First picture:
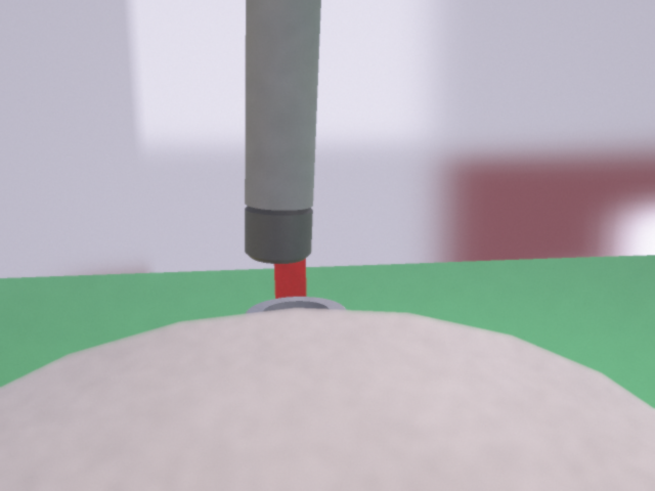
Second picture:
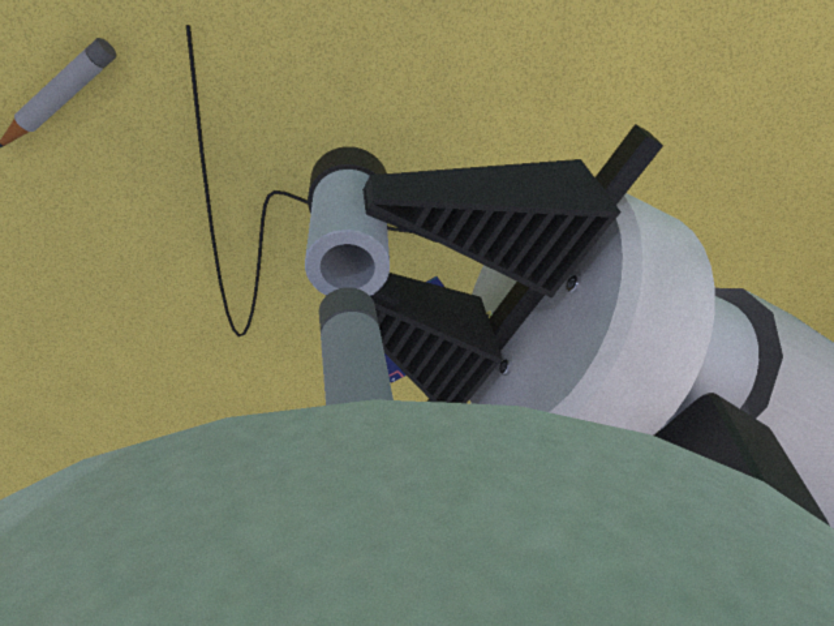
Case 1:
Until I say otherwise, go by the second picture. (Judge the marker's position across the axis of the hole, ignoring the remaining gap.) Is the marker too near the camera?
No
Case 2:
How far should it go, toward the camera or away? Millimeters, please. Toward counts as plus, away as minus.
+3.5 mm
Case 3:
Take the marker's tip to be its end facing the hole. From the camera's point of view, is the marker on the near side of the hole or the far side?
The far side.
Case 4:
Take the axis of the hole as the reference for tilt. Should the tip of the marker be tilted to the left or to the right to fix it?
The tip should be tilted to the right.
